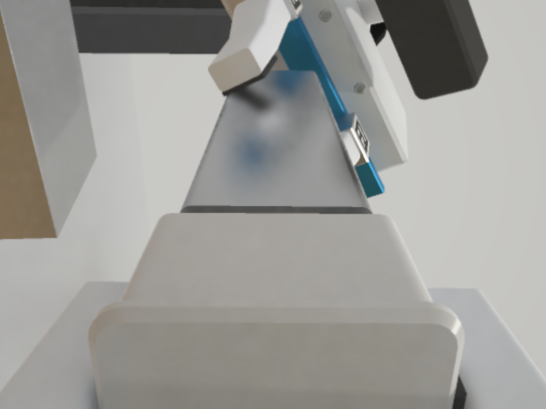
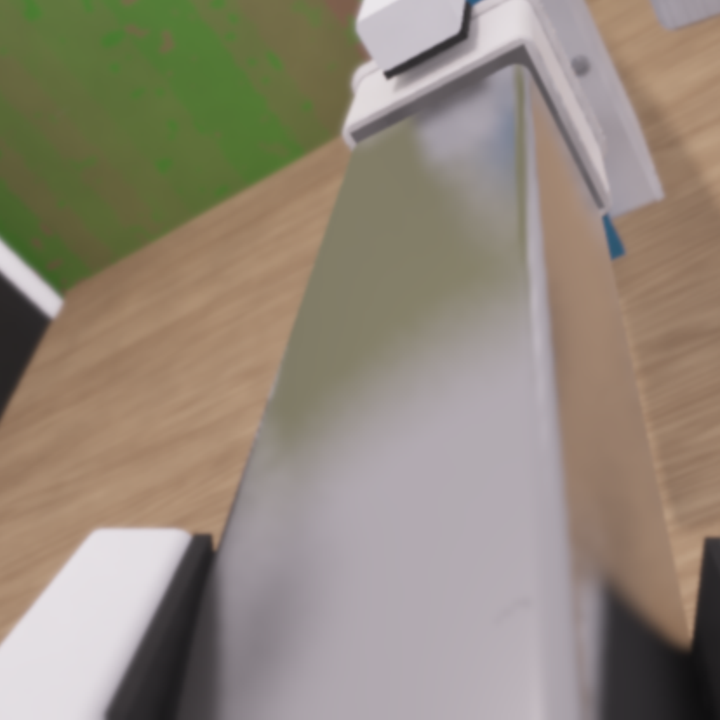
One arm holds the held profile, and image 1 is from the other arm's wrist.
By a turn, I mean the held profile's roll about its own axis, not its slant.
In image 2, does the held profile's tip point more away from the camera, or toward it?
away

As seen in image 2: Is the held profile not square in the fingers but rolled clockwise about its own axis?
no
